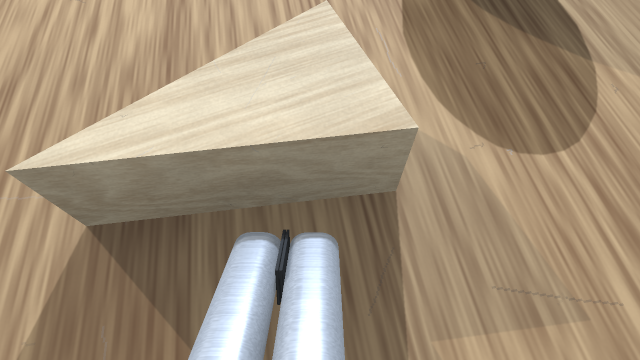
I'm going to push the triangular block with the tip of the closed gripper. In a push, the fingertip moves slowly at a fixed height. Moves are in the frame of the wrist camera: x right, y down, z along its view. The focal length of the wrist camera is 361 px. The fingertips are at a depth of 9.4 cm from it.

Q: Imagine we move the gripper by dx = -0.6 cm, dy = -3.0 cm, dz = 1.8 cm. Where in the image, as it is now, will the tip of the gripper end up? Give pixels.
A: (271, 137)

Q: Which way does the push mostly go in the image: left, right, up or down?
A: up

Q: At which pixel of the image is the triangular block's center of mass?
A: (269, 128)

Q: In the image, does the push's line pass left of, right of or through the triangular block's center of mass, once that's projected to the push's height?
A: Through it

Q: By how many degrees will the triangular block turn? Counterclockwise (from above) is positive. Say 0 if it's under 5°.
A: 0

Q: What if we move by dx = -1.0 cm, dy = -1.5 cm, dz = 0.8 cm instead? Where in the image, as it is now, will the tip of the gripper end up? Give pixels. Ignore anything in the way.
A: (253, 185)
